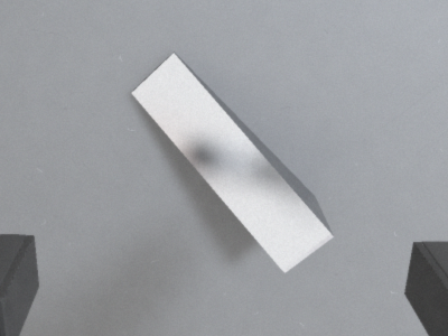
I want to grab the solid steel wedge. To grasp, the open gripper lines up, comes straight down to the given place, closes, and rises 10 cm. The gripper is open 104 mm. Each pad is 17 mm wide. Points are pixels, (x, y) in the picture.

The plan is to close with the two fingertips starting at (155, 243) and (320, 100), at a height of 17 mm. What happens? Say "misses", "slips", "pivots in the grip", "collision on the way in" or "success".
success
